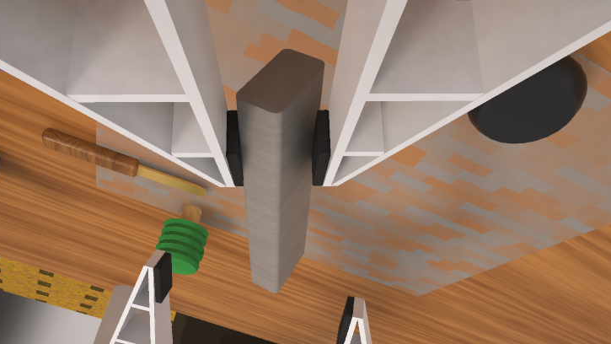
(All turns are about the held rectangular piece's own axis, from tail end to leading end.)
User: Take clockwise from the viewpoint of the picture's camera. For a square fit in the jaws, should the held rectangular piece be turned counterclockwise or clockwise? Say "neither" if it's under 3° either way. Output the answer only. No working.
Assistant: counterclockwise

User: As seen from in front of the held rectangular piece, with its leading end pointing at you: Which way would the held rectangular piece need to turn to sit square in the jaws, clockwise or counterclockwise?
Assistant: clockwise

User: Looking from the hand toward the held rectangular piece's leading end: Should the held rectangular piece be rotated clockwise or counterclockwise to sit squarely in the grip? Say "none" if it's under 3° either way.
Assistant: counterclockwise
